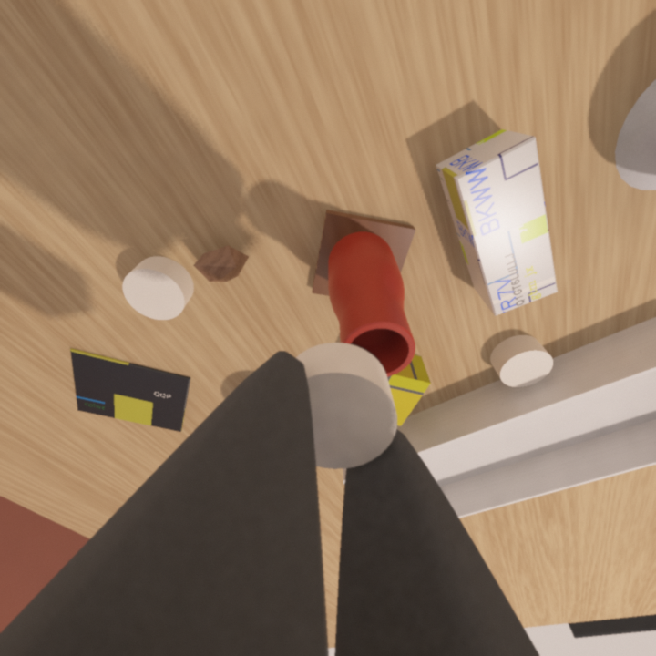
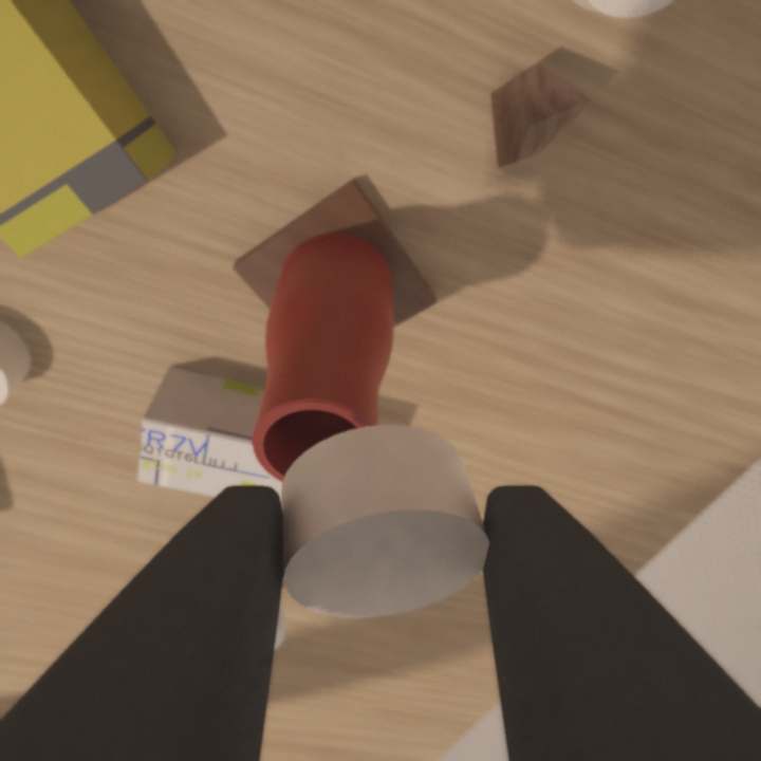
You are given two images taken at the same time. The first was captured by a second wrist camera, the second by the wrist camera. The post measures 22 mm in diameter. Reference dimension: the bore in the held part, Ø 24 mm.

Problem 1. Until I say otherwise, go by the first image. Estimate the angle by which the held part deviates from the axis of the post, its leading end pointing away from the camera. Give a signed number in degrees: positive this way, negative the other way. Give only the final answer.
+11

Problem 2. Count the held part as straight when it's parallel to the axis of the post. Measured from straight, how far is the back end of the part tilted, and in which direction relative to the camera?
11°, toward the camera

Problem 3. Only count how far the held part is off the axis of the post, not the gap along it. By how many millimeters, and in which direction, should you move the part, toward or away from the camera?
3.5 mm away from the camera

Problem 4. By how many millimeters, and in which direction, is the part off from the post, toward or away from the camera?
3.5 mm toward the camera

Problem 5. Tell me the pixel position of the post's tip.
(378, 353)

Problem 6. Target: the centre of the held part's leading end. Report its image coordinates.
(335, 388)

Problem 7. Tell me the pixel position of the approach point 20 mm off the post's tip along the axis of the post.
(388, 406)

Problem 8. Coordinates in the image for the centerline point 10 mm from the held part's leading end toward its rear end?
(335, 414)

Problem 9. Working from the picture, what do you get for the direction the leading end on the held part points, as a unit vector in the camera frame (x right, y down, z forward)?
[0.02, -0.42, 0.91]

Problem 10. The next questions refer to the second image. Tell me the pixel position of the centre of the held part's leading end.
(374, 485)

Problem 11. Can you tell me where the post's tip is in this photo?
(315, 449)

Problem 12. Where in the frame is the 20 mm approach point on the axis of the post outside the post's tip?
(302, 544)

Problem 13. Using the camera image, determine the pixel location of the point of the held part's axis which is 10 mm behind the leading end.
(384, 547)

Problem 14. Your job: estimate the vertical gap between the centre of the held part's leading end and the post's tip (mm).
15.8 mm

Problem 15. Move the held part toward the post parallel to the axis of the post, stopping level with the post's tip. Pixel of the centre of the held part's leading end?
(374, 414)

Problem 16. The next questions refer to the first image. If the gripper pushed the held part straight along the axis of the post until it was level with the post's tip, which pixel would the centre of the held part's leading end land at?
(334, 348)

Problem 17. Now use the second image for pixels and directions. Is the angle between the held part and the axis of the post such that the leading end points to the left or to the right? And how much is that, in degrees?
Left, 9°

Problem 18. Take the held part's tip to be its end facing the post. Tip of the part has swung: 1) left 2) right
1

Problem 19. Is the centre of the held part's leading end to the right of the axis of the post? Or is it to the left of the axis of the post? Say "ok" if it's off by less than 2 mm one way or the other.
Right
